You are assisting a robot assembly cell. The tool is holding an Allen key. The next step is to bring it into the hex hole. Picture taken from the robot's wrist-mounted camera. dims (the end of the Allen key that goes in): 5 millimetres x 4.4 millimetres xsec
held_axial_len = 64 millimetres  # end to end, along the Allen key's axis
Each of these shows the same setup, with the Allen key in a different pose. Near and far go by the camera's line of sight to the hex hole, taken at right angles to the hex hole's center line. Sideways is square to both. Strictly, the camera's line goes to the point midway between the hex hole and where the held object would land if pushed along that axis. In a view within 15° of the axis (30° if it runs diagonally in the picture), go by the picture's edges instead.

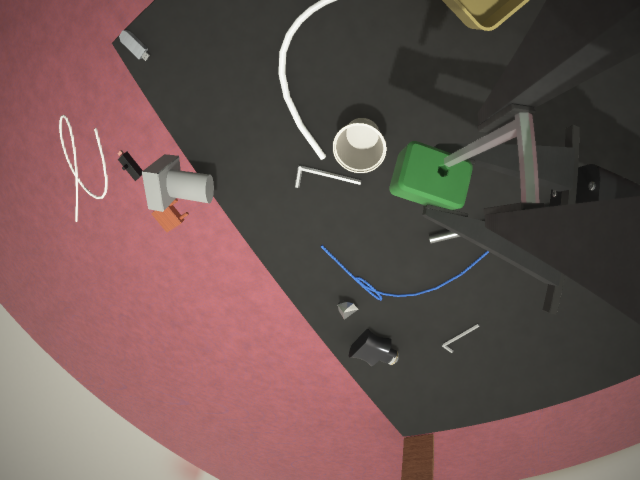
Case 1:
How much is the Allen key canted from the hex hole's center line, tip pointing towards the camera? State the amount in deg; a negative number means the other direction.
-1
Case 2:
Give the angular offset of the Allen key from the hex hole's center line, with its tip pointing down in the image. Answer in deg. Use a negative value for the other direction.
-1
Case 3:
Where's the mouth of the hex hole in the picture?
[443, 170]

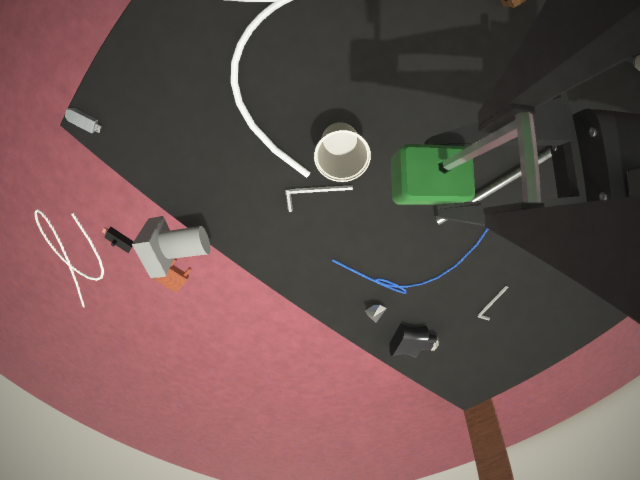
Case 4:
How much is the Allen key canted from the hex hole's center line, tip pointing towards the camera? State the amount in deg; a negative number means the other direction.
0
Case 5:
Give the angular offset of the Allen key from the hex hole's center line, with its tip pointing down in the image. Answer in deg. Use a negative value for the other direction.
0
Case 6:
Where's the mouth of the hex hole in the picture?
[444, 166]

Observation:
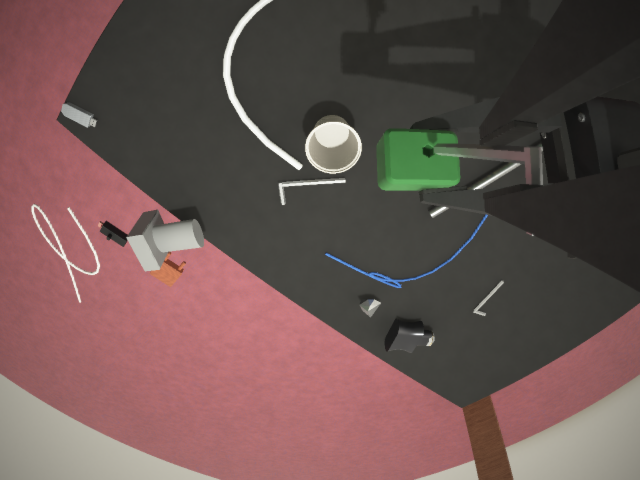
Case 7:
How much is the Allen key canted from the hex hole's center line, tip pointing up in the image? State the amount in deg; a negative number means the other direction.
14
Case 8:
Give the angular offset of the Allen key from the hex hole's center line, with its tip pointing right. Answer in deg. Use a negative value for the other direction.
-6
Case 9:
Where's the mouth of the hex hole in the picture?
[428, 150]

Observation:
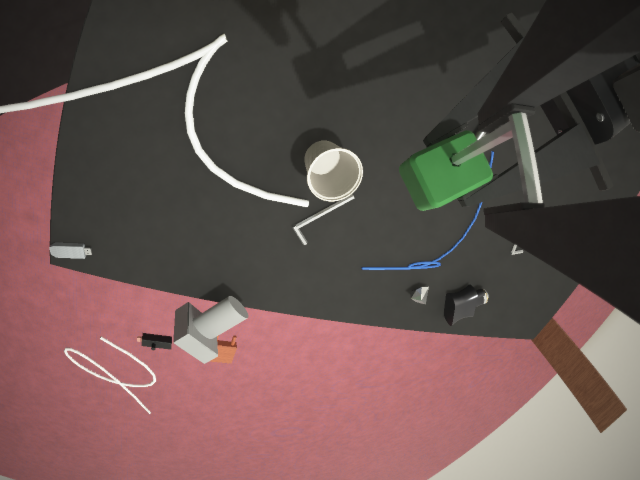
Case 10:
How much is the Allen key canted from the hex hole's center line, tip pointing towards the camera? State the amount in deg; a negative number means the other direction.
-6
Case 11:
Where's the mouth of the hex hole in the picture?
[456, 159]

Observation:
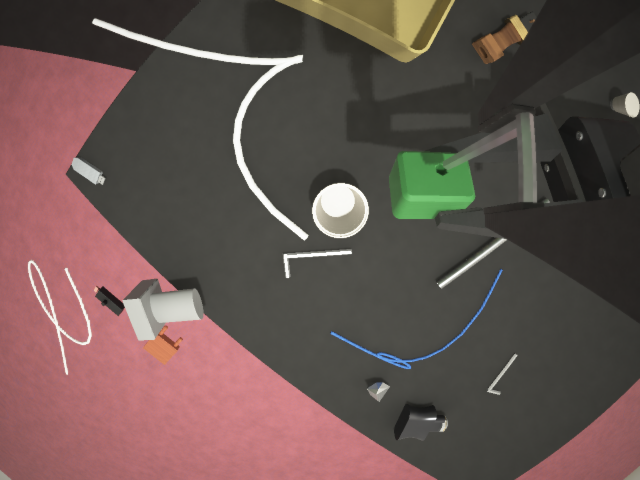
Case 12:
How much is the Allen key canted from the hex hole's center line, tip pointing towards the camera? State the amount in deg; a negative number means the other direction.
-15
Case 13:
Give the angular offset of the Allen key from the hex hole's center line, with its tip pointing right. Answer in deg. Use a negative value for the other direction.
-11
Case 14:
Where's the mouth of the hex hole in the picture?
[441, 169]

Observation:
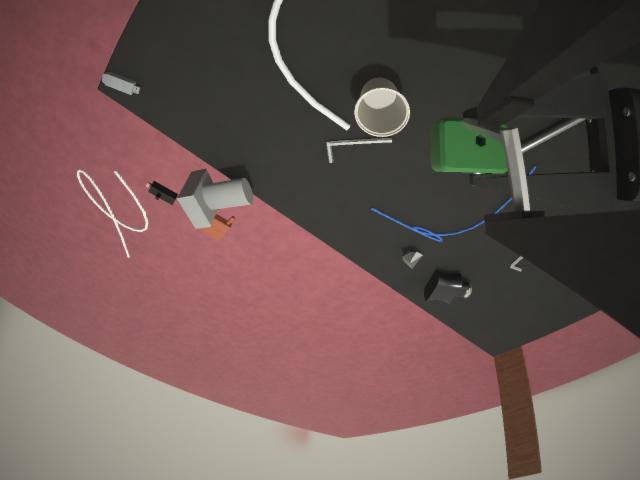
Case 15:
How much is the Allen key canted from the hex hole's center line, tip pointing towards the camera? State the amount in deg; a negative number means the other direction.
-10
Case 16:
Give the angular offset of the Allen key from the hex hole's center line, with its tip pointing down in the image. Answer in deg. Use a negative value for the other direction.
-8
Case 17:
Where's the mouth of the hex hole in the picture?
[480, 140]

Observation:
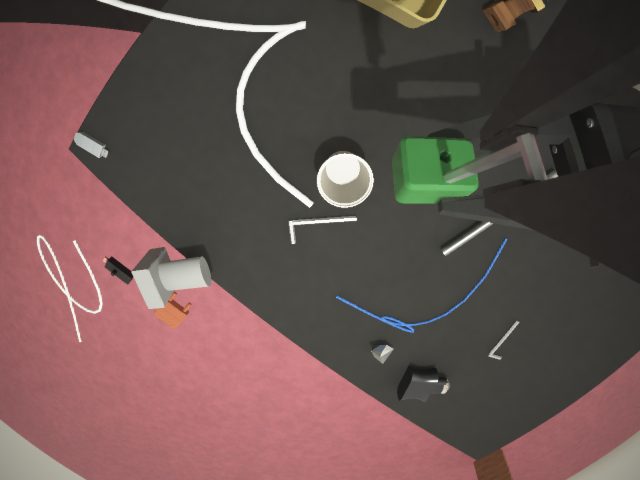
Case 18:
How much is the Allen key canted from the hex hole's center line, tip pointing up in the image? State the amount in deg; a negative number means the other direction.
10
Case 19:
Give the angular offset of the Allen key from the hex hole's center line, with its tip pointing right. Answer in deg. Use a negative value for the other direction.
-1
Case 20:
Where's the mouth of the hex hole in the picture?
[445, 156]

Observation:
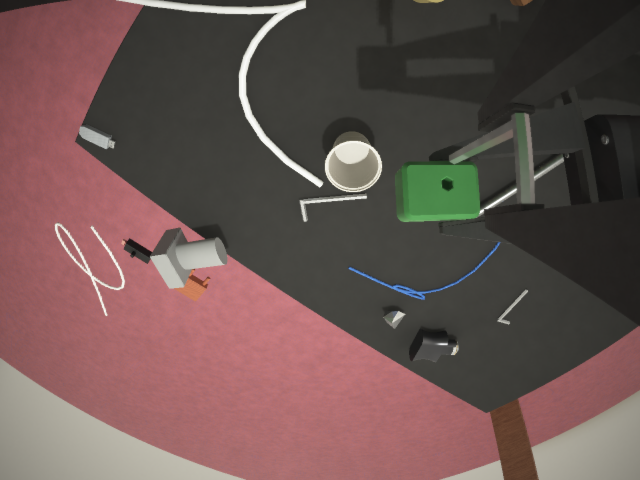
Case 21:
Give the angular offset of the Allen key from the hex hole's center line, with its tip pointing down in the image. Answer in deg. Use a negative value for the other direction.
-2
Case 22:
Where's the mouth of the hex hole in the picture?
[447, 183]
